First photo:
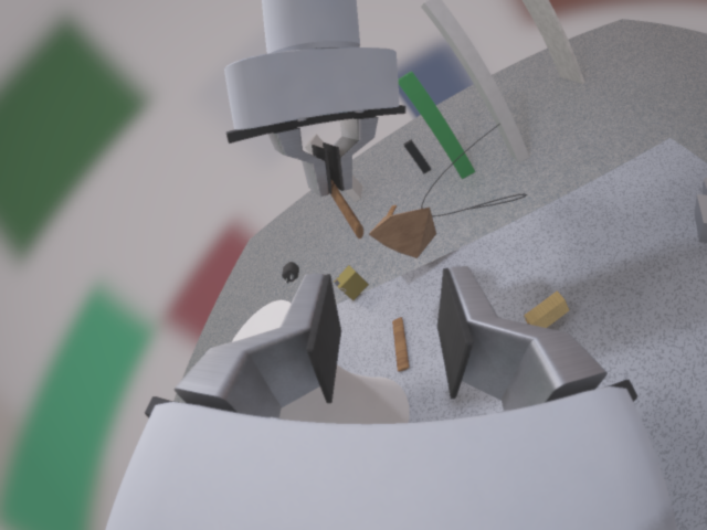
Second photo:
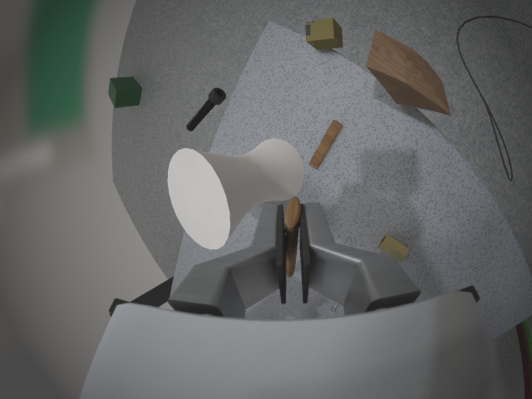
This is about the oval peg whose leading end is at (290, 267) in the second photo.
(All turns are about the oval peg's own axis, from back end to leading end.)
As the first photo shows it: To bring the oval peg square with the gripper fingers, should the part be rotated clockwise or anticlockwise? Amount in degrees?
11 degrees clockwise

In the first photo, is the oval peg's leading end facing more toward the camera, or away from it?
toward
